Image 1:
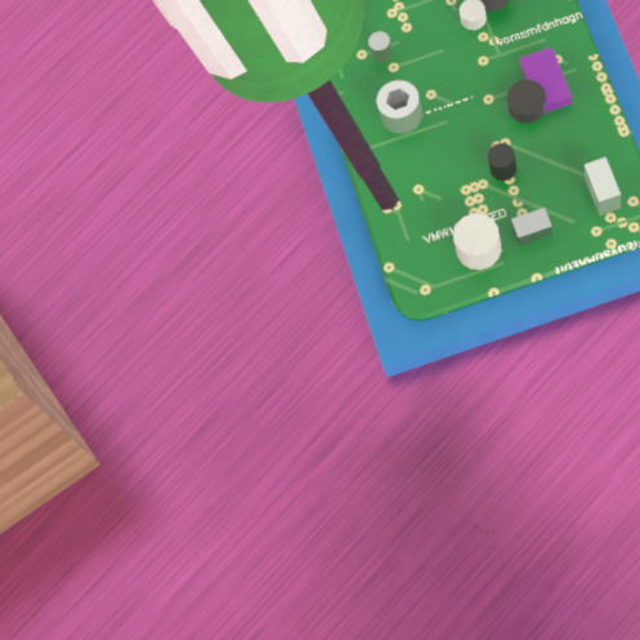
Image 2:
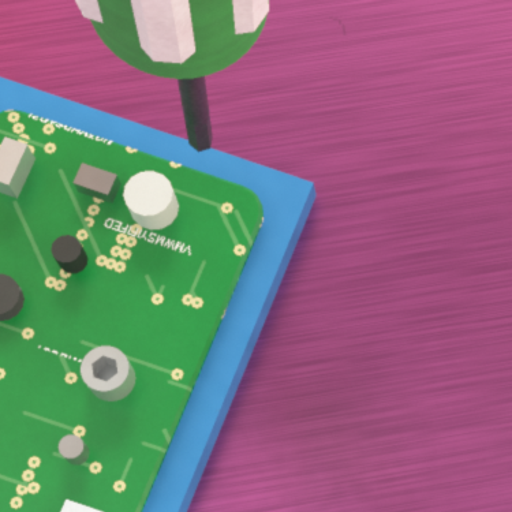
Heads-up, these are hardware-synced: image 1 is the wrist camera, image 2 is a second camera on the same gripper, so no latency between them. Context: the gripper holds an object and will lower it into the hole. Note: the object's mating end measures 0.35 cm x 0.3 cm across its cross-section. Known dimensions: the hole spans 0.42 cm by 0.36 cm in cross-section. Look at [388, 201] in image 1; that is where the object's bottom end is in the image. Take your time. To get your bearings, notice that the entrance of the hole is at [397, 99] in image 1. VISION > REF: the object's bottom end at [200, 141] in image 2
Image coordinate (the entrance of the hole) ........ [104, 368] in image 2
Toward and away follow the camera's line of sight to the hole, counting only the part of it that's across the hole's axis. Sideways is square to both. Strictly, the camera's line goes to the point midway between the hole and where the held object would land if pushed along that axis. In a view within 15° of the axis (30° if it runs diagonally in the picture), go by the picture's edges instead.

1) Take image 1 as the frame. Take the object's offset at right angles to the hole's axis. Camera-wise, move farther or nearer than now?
Farther
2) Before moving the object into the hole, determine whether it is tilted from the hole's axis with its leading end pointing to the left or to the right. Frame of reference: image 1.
right
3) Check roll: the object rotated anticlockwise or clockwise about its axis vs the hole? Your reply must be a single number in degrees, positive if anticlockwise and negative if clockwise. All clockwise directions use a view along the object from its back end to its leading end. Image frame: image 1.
-19
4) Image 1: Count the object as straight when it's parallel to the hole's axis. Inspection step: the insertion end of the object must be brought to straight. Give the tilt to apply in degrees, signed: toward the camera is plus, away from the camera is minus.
-2°
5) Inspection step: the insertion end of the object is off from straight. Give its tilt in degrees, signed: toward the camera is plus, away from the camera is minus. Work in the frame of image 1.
2°
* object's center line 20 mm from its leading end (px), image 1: [347, 134]
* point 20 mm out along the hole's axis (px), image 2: [73, 323]
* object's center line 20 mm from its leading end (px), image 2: [192, 85]
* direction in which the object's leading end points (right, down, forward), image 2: [-0.17, 0.16, 0.97]
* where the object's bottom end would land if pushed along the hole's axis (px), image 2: [225, 209]
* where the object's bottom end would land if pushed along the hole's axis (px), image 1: [409, 268]
